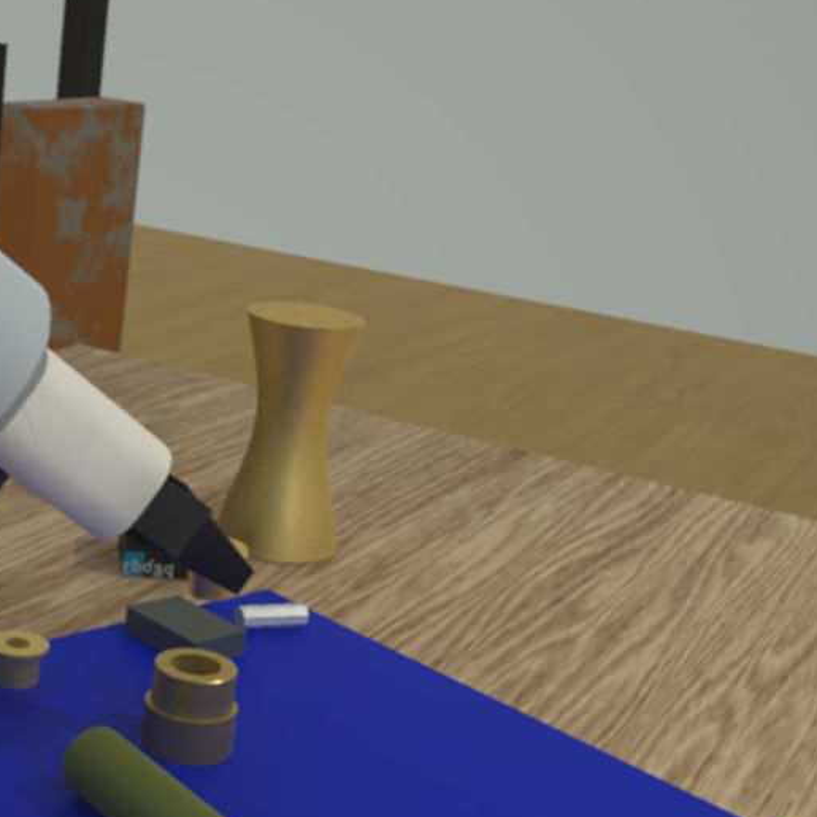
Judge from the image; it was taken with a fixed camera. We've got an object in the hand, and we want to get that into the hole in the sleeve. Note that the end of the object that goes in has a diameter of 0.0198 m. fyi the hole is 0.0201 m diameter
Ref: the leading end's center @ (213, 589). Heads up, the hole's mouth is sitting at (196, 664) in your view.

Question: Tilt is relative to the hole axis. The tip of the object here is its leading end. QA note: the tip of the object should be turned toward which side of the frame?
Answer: Left
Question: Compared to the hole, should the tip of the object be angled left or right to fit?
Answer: Left.
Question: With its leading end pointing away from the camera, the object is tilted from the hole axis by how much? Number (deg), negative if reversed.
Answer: +5
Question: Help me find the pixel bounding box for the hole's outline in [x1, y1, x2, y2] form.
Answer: [170, 654, 221, 675]
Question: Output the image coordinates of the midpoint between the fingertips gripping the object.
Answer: (221, 566)
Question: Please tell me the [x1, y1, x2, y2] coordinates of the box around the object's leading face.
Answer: [188, 578, 239, 601]
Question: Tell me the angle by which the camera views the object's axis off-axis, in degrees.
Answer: 64°
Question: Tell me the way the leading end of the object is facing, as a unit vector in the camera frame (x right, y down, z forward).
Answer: [0.05, 0.92, 0.38]
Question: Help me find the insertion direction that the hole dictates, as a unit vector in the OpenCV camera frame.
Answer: [-0.09, 0.94, 0.32]
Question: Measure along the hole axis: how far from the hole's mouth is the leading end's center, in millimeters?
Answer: 32 mm
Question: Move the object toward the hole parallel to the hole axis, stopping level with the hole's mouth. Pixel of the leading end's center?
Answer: (204, 664)
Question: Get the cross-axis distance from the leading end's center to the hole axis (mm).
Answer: 3 mm
